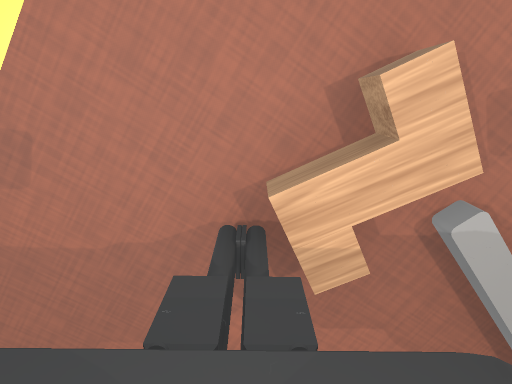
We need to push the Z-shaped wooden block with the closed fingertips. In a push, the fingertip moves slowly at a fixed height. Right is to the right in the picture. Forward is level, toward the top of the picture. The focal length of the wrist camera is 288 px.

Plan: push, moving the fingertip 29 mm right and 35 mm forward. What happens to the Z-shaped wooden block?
It slides, and turns clockwise by about 15° (seen from above).
